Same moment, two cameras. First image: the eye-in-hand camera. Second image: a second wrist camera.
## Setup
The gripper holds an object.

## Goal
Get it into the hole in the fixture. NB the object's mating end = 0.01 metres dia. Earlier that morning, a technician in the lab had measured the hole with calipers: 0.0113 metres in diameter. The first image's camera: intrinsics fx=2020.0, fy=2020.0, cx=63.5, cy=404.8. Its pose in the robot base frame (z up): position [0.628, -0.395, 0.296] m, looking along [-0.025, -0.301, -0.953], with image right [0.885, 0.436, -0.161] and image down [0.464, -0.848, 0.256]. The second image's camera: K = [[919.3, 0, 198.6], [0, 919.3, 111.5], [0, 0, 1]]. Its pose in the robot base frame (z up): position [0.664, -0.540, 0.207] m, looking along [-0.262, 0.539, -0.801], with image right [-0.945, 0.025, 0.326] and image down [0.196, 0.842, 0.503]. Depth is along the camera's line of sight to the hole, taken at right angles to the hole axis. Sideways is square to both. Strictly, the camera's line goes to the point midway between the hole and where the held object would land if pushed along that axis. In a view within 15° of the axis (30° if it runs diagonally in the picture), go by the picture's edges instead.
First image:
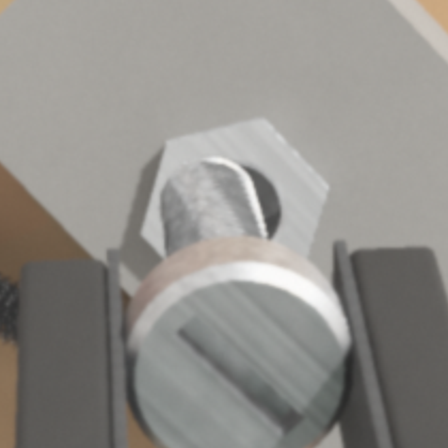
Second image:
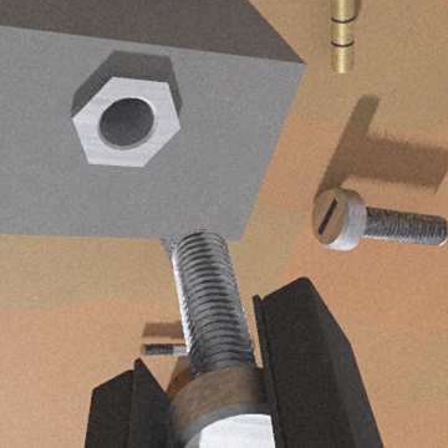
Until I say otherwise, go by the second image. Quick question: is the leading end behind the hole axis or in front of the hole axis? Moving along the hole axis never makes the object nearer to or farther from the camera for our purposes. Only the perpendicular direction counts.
Behind
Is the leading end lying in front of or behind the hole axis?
Behind
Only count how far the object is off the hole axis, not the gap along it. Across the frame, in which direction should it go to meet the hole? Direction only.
left
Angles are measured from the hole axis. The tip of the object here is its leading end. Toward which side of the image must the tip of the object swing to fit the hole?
Left
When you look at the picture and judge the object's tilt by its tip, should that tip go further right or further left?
The tip should go further left.
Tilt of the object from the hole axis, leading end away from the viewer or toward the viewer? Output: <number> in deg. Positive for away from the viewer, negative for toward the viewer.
8
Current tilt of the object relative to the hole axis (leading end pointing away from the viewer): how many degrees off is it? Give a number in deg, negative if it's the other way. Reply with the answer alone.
8
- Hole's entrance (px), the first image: (233, 212)
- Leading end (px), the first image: (207, 201)
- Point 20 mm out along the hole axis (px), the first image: (219, 242)
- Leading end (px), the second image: (199, 250)
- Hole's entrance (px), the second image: (128, 123)
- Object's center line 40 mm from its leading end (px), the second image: (236, 428)
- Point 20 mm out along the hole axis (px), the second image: (157, 180)
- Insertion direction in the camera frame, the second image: [-0.33, -0.50, 0.80]
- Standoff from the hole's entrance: 34.3 mm
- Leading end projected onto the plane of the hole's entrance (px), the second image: (144, 145)
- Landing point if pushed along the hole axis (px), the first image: (234, 155)
